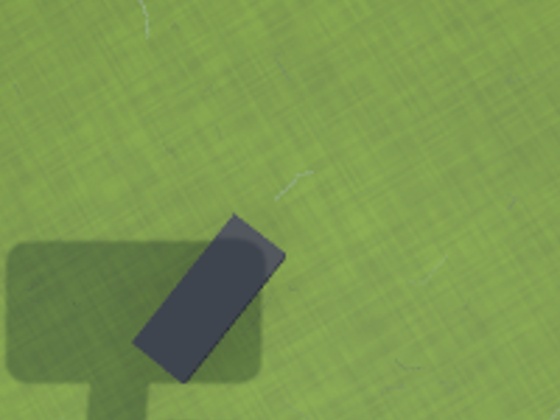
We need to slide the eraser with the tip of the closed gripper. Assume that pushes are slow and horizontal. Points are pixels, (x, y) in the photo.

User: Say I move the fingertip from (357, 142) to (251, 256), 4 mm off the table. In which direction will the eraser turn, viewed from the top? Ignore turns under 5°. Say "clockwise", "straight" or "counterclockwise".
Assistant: straight
